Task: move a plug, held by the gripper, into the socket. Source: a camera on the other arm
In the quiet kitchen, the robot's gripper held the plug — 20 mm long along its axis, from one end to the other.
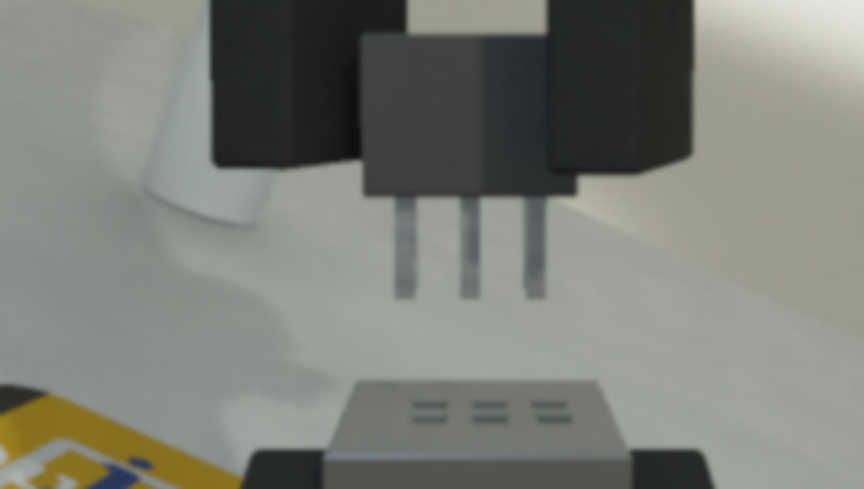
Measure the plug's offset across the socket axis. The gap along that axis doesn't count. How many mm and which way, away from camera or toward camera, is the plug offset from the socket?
5 mm toward the camera.

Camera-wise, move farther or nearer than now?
Farther

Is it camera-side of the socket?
Yes.

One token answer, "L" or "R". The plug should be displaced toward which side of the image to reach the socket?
R
